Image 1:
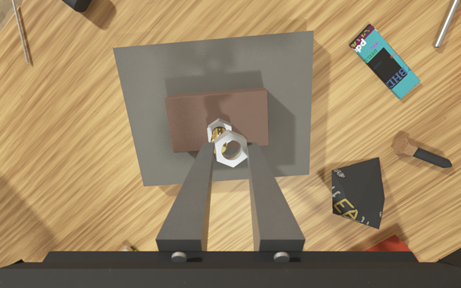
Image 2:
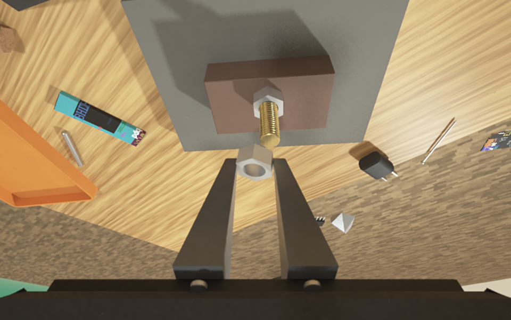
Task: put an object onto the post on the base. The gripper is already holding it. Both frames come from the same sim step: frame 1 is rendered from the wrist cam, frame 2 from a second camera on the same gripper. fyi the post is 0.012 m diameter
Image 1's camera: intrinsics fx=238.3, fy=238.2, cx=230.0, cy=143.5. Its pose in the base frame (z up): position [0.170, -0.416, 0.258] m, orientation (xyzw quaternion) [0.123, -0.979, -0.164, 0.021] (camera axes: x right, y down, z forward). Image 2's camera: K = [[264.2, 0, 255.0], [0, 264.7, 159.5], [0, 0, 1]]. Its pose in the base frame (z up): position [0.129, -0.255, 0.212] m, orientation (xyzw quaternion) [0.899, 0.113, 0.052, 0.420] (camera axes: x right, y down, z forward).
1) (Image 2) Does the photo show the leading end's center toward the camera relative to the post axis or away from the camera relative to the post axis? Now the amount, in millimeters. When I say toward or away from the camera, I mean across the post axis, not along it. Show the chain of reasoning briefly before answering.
Image 2: leading end at [256, 155], post at [270, 141]
Image 1: leading end at [229, 145], post at [218, 146]
Let g be the gap along the axis, d the offset away from image 2's camera, and s the offset to the right in image 2
s ≈ -8.0 mm
In image 2 it looks 8.0 mm out along the axis: 0.72 g + 0.69 d + 0.02 s = 8.0
In image 1 it looks -1.5 mm out along the axis: 0.34 g - 0.92 d + 0.18 s = -1.5
Solving: g = 8.3 mm, d = 3.1 mm
So: 3.1 mm away

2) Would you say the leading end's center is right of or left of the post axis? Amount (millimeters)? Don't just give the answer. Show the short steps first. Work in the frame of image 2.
Leading end at [256, 155], post at [270, 141]
Gap along the axis ≈ 8.3 mm
Pushed straight on, it lands at [256, 145]
Its miss has a component of 13.6 px left
Scale that way ≈ 1.69 px/mm
Offset = 13.6 / 1.69 = 8.0 mm
So: 8.0 mm left
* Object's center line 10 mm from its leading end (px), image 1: [231, 150]
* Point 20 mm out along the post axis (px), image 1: [216, 157]
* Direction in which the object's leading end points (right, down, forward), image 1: [-0.14, -0.27, 0.95]
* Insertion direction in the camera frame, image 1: [0.00, -0.33, 0.94]
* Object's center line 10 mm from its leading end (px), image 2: [254, 170]
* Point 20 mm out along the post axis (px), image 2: [271, 168]
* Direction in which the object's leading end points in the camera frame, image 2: [0.14, -0.79, 0.59]
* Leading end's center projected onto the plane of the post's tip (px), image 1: [229, 141]

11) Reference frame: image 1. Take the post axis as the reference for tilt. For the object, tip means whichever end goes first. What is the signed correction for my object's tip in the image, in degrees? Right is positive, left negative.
8°
